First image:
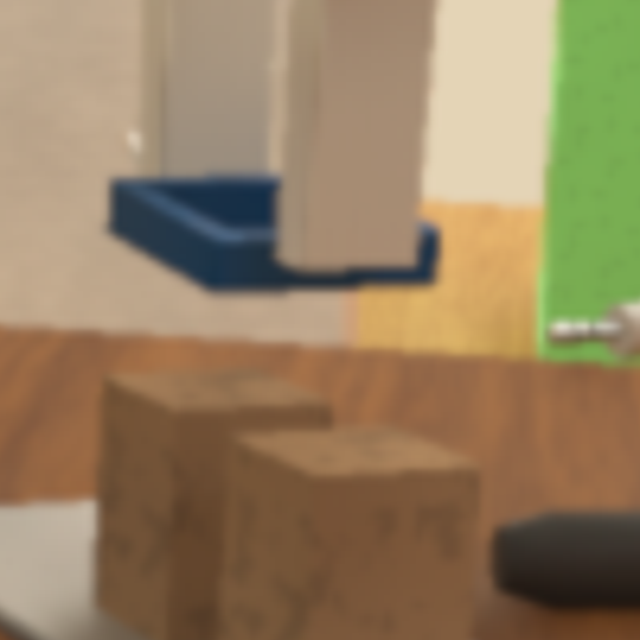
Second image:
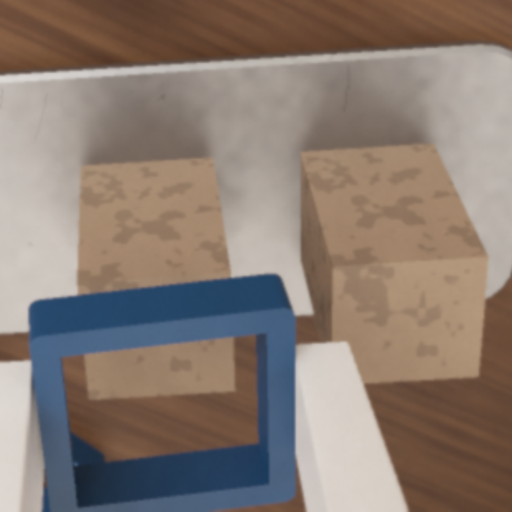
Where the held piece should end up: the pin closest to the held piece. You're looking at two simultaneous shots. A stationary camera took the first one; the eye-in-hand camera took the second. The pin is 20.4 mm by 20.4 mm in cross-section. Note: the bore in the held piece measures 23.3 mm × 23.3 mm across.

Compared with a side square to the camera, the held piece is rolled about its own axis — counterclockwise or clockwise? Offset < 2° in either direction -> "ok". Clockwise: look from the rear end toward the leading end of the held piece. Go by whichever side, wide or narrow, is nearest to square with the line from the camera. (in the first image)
Counterclockwise

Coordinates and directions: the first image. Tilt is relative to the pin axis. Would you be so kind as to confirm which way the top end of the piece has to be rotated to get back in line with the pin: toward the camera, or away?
Away

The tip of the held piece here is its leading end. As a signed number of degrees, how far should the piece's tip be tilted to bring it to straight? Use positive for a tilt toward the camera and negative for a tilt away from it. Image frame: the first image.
+4°

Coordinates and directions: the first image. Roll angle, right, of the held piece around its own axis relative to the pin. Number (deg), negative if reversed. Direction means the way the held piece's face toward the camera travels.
0

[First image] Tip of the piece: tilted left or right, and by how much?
Left by 2°

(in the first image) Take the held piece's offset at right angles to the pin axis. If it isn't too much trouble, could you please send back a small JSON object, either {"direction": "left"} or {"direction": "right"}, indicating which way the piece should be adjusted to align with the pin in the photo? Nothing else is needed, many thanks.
{"direction": "left"}

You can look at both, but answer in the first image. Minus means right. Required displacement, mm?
5.5 mm

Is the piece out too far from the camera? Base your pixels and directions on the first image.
Yes

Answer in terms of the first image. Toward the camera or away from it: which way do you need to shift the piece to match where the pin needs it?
Toward
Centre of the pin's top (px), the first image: (216, 388)
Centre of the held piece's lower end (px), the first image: (269, 259)
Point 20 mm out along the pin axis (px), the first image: (224, 222)
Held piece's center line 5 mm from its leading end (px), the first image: (273, 218)
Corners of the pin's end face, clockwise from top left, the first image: (101, 375), (253, 367), (333, 401), (176, 410)
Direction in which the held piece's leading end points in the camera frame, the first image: [-0.07, 0.97, 0.23]
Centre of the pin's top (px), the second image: (158, 338)
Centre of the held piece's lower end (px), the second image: (161, 383)
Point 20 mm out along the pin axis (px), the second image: (164, 449)
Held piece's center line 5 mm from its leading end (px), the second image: (167, 412)
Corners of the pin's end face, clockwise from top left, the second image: (76, 282), (231, 272), (235, 391), (88, 400)
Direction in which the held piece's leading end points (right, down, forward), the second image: [-0.09, -0.43, 0.90]
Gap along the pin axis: 15.4 mm
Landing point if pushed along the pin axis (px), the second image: (156, 301)
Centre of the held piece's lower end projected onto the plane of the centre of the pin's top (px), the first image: (263, 386)
